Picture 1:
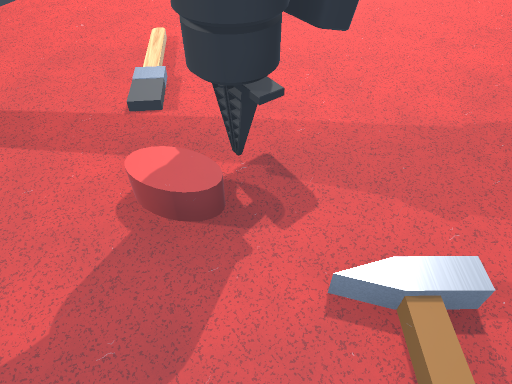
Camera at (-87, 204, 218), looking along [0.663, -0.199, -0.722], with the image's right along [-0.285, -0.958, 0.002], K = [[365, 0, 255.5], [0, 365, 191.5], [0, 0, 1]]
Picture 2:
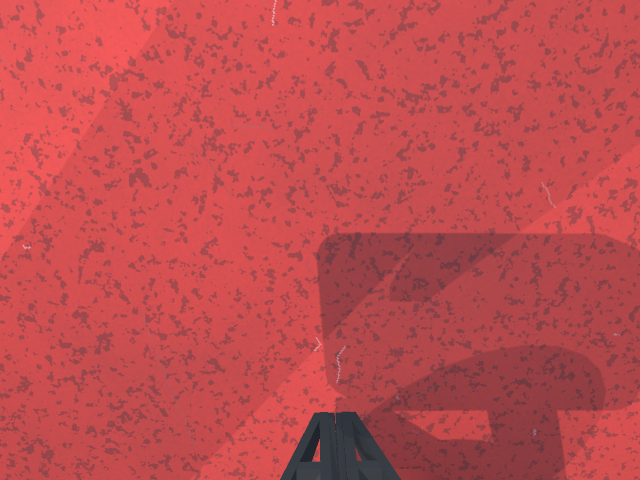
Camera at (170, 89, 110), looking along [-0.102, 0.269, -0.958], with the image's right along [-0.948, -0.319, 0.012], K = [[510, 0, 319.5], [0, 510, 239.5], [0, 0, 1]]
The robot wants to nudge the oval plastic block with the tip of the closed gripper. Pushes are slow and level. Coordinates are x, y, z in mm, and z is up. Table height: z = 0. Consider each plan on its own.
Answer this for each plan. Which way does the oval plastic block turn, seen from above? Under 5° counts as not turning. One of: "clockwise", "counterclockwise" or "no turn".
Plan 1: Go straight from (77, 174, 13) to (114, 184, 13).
counterclockwise
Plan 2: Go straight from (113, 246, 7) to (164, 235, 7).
clockwise
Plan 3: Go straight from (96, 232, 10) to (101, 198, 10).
counterclockwise
